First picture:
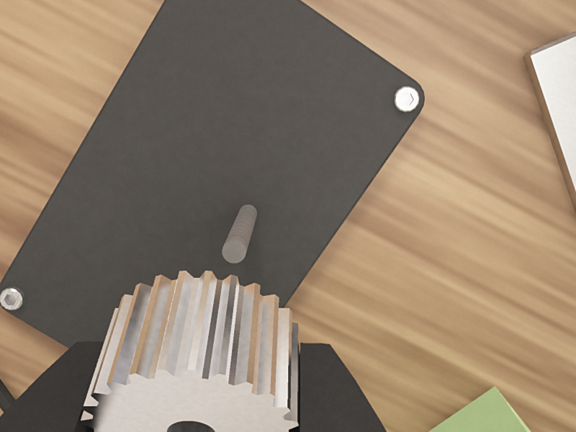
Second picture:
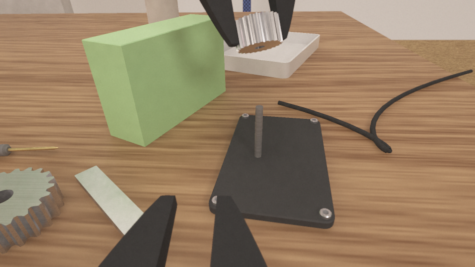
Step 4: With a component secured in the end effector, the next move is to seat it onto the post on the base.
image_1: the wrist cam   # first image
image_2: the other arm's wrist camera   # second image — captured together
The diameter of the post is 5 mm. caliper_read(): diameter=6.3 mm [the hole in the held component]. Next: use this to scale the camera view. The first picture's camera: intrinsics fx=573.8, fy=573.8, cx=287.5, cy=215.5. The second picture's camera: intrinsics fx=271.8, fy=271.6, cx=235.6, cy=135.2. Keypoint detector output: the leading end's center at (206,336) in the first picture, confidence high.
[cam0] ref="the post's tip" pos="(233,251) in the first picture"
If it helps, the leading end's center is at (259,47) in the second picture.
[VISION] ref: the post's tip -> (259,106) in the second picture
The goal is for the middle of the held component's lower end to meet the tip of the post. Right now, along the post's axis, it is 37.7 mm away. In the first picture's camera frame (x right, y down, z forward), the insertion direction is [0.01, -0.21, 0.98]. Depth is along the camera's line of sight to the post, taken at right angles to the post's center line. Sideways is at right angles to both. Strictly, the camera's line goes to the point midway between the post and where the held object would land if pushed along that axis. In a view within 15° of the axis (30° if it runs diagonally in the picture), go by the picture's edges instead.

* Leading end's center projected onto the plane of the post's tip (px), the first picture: (232,262)
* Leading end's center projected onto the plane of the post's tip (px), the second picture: (258,105)
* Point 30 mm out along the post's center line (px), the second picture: (260,61)
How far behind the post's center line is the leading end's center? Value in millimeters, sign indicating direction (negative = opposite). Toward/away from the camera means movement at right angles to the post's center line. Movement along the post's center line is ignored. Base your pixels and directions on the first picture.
2.4
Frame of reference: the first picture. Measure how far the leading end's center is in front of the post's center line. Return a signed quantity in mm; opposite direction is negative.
-2.4
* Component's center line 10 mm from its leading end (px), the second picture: (256,30)
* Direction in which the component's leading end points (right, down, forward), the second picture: [0.19, 0.98, 0.10]
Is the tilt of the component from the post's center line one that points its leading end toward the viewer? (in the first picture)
Yes
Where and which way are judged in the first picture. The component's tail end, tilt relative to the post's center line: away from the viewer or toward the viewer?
Away
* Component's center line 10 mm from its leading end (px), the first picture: (197,395)
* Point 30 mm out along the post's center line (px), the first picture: (215,302)
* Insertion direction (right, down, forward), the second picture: [0.02, 0.85, 0.53]
